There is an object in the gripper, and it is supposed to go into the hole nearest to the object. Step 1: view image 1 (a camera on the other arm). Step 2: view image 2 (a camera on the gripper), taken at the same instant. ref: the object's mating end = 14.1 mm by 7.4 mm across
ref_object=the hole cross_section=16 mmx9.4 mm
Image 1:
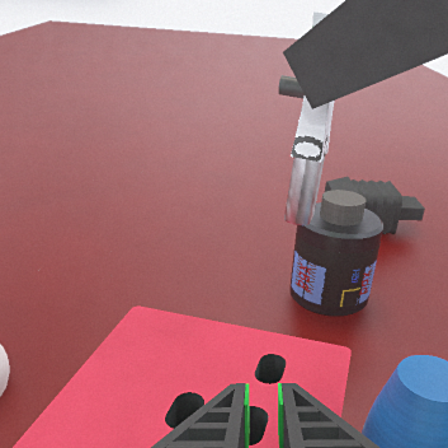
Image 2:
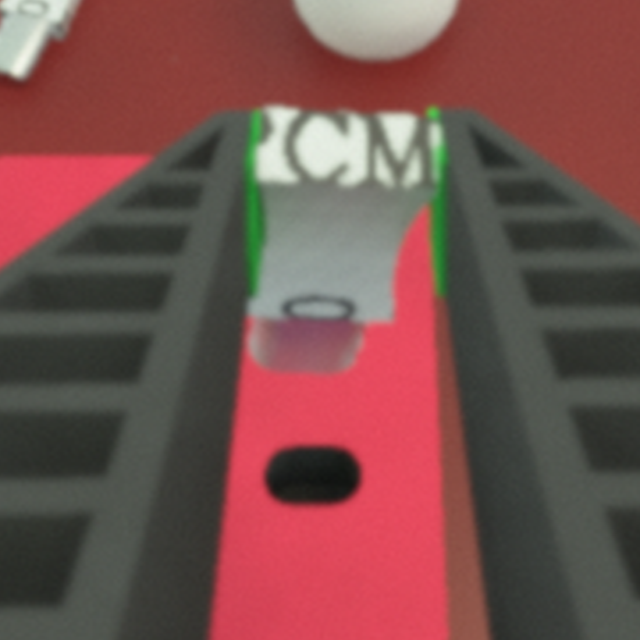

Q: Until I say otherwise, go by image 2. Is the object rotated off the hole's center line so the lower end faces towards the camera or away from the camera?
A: Away
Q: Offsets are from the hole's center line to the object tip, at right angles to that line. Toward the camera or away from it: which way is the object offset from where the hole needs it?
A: Toward
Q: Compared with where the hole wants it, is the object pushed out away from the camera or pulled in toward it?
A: Pulled in
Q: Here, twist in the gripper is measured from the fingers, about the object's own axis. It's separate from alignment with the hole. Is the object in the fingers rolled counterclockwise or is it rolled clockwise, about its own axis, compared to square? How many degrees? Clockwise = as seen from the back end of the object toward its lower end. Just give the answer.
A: 0°
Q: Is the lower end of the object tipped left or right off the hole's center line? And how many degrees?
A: 7° left
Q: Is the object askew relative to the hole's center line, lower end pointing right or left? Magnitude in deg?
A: 7° left
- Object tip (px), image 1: x=298, y=218
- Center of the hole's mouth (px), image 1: x=270, y=368
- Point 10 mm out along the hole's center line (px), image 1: x=273, y=344
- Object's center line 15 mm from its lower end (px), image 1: x=308, y=164
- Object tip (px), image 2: x=303, y=346
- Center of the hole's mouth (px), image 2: x=312, y=475
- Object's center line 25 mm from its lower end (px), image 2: x=323, y=259
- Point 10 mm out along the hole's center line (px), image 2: x=311, y=451
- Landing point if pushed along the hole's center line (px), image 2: x=313, y=499
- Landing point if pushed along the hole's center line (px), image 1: x=281, y=370
